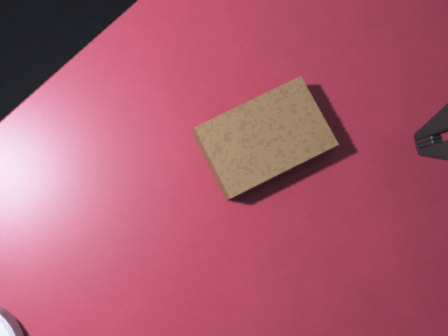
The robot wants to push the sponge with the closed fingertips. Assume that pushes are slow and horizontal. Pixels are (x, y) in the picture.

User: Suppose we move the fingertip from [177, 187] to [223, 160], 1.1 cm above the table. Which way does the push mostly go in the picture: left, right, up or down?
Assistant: right

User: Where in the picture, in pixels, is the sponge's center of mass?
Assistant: [262, 138]

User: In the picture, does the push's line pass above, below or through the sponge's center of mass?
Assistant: Through it

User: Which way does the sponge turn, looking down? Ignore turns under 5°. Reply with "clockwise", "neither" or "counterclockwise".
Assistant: neither
